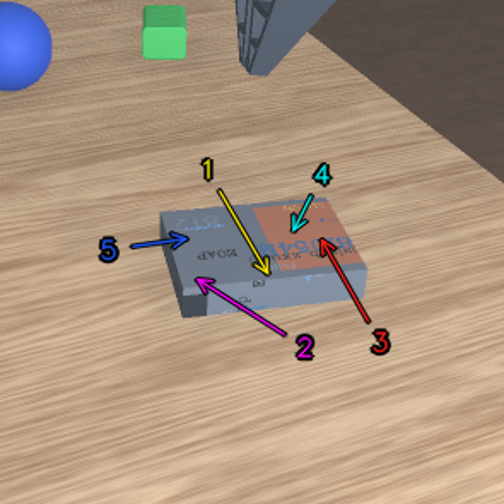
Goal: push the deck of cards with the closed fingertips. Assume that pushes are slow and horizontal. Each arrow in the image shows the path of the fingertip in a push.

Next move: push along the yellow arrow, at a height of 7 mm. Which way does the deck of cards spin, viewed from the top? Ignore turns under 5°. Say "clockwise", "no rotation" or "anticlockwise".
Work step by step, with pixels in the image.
The push goes from (219, 190) to (267, 273).
In the image, it goes mostly down.
The center of mass is at (258, 253).
The push's line passes through the center of mass.
Pushing down, through the center of mass, slides it with almost no turn.
Answer: no rotation
